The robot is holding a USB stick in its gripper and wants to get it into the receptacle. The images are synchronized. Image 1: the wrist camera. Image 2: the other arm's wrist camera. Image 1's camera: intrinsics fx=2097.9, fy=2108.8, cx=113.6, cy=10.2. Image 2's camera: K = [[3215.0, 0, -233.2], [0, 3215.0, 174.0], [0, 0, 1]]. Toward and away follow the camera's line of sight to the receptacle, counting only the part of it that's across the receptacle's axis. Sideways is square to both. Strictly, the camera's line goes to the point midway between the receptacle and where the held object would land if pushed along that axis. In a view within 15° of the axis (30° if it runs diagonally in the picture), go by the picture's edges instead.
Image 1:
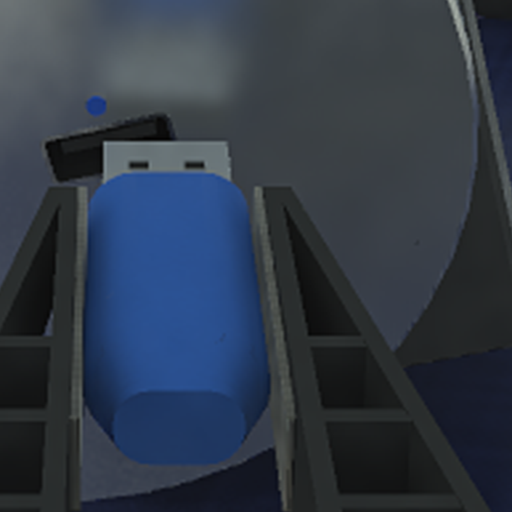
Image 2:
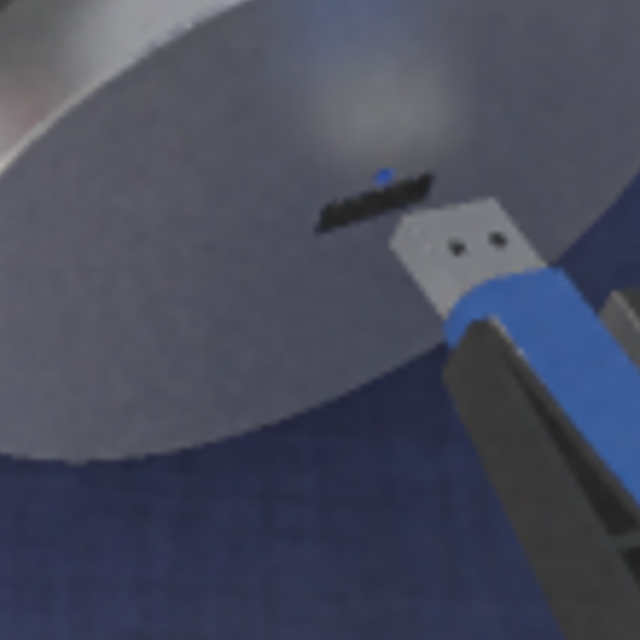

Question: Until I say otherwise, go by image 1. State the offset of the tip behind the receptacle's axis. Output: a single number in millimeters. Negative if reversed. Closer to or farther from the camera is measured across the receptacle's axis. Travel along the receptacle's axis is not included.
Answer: -1.7
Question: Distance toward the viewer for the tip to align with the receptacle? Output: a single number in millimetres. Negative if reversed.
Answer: -1.7
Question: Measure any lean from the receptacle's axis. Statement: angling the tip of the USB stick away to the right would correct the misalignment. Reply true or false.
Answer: true
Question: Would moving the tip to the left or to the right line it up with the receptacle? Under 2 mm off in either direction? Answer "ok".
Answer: Left
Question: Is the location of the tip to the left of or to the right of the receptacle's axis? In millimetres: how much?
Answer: Right, 5.4 mm
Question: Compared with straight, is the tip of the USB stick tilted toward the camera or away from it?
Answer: The tip is tilted 6.3° away from the camera.
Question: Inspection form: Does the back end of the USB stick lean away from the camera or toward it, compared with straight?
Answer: The back end leans 6.3° toward the camera.
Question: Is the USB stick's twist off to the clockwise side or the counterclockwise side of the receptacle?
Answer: clockwise
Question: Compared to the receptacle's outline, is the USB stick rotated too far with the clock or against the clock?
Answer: with
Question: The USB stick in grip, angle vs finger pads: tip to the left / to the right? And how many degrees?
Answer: 0.0°
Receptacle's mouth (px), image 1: x=110, y=149
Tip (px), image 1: x=164, y=160
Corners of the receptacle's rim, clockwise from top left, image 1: x=43, y=141, x=164, y=115, x=177, y=157, x=56, y=183
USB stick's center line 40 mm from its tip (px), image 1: x=176, y=376
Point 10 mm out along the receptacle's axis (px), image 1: x=106, y=204
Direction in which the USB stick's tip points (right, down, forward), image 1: [0.00, -0.36, 0.93]
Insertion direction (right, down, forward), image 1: [0.03, -0.46, 0.89]
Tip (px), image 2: x=441, y=220
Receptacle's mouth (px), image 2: x=374, y=203
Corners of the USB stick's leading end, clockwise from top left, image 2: x=402, y=214, x=494, y=196, x=479, y=226, x=387, y=243
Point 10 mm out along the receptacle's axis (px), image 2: x=417, y=278
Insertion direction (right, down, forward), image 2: [-0.34, -0.77, 0.53]
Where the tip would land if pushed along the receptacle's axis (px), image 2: x=422, y=188
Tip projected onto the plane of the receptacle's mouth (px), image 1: x=165, y=137
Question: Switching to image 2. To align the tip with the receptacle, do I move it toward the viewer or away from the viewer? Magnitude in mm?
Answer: Toward, 2.4 mm
